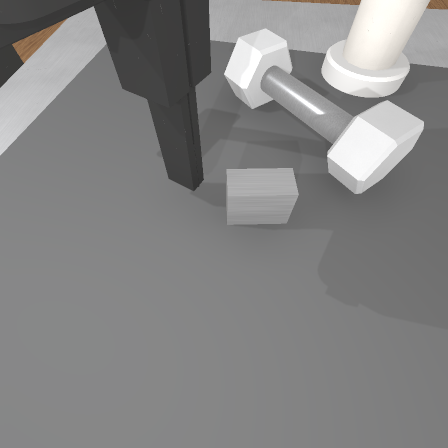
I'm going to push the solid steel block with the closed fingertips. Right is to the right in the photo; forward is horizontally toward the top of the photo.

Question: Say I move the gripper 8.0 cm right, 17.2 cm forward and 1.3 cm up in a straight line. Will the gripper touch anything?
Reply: Yes
